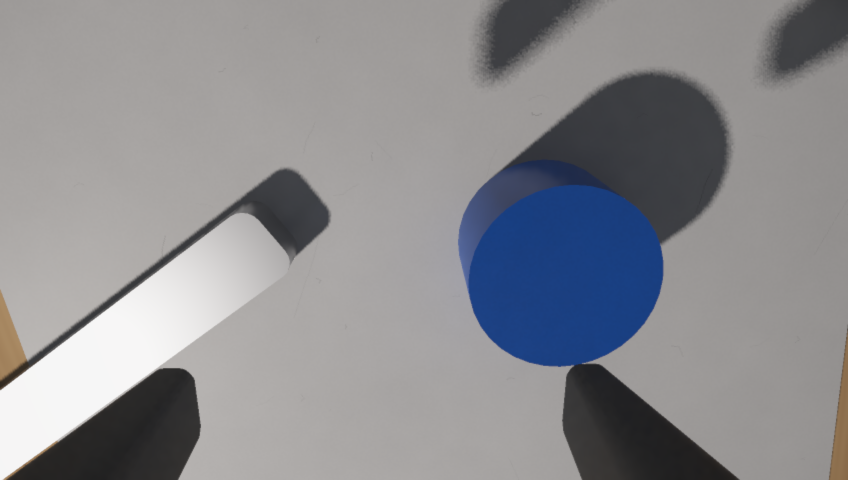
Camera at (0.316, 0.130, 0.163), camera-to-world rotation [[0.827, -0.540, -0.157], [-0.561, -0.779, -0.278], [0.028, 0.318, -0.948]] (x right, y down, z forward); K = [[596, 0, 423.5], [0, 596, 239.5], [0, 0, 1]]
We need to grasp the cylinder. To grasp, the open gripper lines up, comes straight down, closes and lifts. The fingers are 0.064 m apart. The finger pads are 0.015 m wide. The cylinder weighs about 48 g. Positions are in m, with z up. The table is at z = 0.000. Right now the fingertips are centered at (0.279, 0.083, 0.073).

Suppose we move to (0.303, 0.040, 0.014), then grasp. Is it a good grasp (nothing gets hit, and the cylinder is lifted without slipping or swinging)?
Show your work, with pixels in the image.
Open fingertips: (436, 346) and (661, 344)
Their height above the table: 0.014 m
Way in: clear.
The fingers overlap it by 0.016 m from their tips.
They meet a corner or a slope.
That's too steep for friction to hold.
Answer: No

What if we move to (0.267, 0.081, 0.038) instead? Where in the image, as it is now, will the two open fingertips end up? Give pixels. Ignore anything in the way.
(213, 348) and (487, 346)

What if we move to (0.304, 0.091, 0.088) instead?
(268, 337) and (719, 333)

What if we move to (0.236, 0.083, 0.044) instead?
(99, 420) and (377, 417)

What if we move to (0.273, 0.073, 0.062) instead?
(230, 424) and (553, 420)
